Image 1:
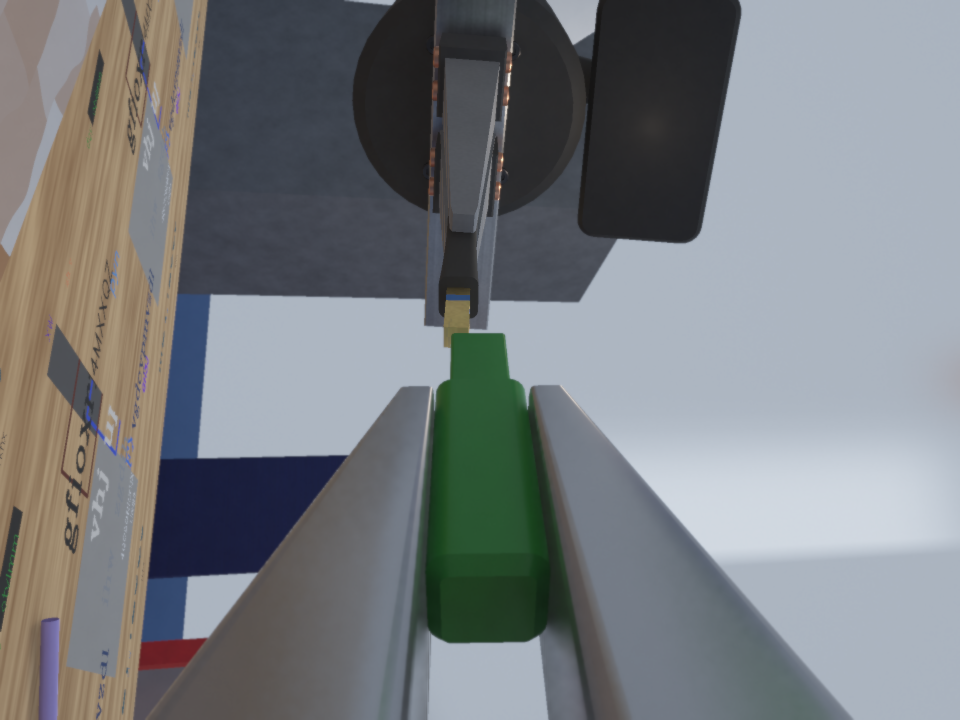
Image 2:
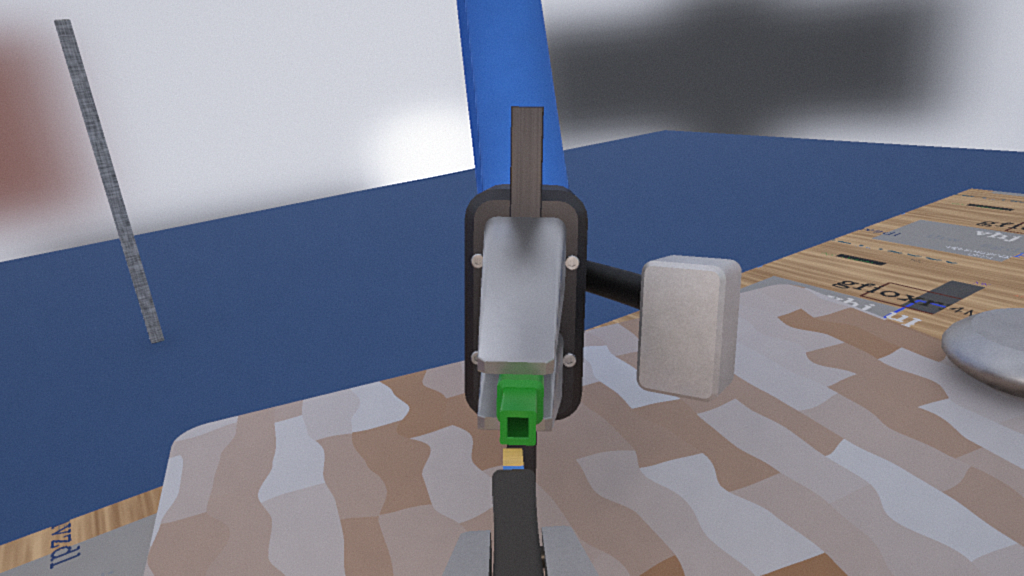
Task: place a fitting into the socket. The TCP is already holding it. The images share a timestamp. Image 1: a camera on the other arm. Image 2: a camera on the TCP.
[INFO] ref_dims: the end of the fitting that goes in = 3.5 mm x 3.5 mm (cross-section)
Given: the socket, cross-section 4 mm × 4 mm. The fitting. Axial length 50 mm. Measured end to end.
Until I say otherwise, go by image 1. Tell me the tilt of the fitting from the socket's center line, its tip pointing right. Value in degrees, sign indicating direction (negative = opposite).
-1
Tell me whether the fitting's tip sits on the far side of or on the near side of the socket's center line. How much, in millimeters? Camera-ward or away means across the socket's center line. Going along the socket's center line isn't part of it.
far side, 0.7 mm
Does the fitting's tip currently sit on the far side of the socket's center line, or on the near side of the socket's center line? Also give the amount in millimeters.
far side, 0.7 mm
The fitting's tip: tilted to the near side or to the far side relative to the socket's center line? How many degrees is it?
far side, 3 degrees
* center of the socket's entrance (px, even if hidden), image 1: [478, 356]
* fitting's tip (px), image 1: [456, 337]
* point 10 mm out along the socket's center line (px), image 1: [476, 322]
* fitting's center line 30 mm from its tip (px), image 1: [461, 248]
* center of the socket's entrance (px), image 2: [517, 427]
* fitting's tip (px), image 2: [512, 457]
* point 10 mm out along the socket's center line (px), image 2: [516, 449]
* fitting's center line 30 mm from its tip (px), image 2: [516, 546]
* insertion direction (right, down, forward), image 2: [0.04, -0.18, 0.98]
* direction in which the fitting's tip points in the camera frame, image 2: [-0.02, -0.16, 0.99]
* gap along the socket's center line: 6.8 mm
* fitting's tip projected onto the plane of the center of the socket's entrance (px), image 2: [514, 442]
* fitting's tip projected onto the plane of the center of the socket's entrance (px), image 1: [455, 361]
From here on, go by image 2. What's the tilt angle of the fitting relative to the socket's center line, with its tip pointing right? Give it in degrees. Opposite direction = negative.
-3
